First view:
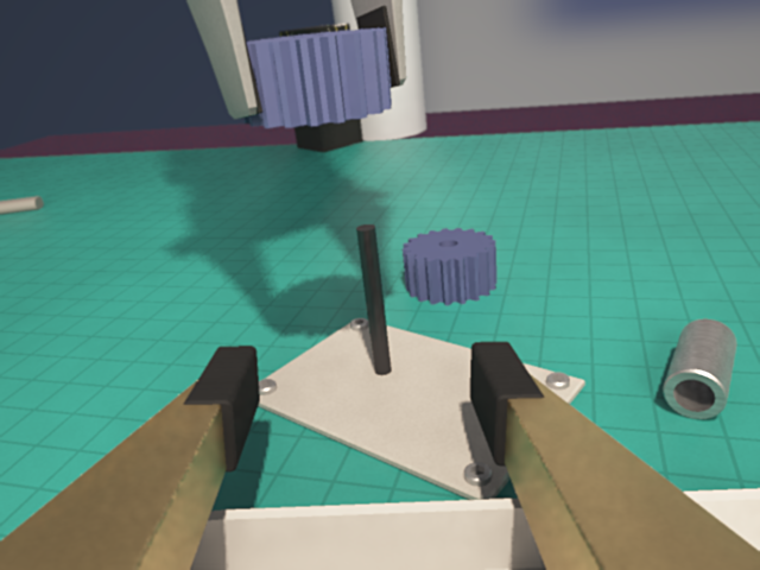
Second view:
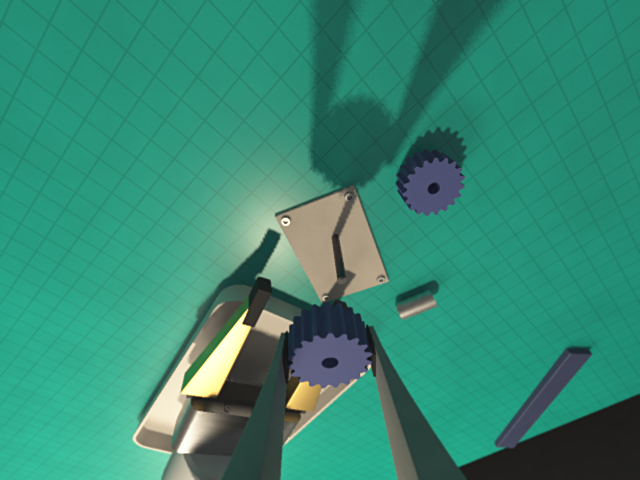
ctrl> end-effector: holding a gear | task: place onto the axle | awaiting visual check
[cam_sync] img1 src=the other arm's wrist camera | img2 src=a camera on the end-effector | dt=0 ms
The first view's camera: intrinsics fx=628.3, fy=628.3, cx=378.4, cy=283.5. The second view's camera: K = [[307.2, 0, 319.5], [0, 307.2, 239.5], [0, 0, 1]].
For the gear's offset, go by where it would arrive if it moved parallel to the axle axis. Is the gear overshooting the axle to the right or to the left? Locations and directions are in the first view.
left
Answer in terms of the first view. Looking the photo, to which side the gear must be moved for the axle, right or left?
Right
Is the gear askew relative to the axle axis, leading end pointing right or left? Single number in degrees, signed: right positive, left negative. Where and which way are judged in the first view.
-1
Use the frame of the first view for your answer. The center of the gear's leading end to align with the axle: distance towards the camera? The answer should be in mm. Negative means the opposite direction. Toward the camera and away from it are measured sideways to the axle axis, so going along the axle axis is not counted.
-7
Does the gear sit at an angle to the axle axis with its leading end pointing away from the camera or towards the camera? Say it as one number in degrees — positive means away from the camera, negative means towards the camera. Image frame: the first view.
0
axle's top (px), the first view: (365, 227)
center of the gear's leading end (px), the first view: (319, 113)
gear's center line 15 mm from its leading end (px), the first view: (310, 48)
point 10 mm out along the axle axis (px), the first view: (361, 192)
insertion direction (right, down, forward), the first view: [0.11, 0.91, 0.41]
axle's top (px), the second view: (342, 280)
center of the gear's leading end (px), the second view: (326, 330)
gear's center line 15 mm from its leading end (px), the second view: (329, 357)
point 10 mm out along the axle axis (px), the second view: (343, 292)
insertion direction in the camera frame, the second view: [-0.04, -0.53, 0.85]
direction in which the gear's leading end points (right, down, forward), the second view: [-0.05, -0.53, 0.85]
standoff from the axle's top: 33 mm
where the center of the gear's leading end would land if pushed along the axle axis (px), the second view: (323, 284)
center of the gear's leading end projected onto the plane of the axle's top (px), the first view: (337, 239)
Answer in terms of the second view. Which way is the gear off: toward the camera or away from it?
Away from the camera, 2 mm.
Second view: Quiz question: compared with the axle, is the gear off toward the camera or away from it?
Away from it
